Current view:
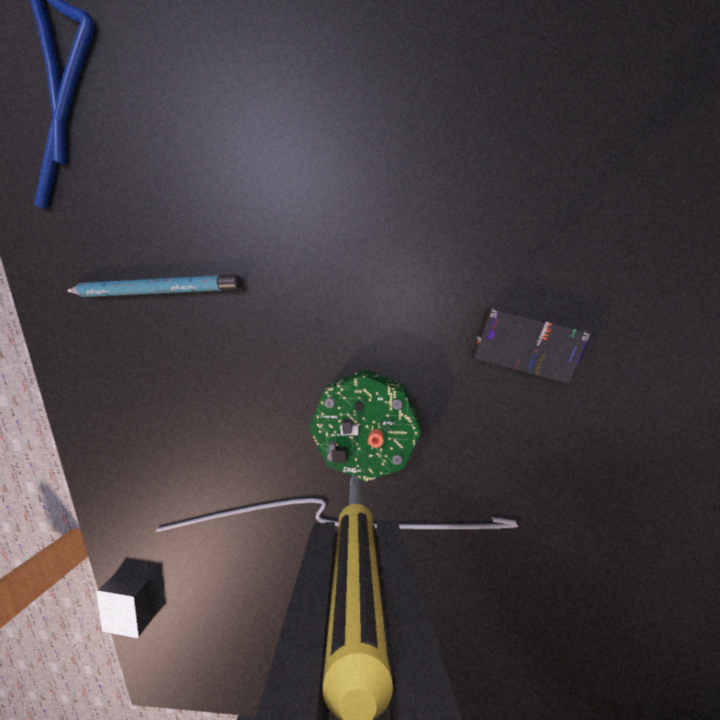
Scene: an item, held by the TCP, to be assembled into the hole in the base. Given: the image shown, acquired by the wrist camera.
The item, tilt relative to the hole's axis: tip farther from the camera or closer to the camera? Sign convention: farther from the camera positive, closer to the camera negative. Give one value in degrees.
13

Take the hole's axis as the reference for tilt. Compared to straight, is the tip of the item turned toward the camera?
No

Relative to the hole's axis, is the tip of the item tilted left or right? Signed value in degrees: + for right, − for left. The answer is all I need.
-6

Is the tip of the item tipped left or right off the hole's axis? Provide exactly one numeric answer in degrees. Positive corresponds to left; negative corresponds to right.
6

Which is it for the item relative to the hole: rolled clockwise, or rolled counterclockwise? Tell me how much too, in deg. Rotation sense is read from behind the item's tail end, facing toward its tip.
Unclear from this view: probably between 17° clockwise and 15° counterclockwise. A closer look or another angle would help.
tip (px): [355, 479]
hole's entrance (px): [375, 440]
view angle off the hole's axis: 26°
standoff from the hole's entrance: 43 mm
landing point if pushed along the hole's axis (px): [365, 440]
